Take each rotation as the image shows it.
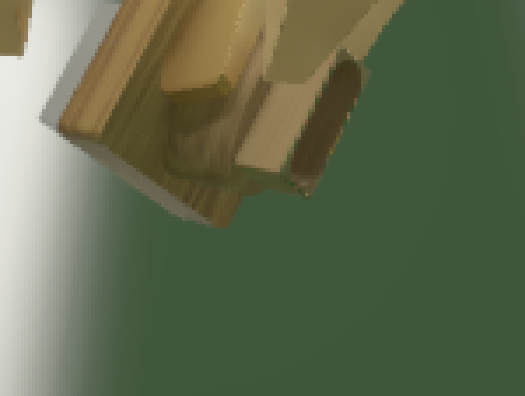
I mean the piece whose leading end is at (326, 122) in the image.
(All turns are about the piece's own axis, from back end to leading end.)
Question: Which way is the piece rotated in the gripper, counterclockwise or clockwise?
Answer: Counterclockwise
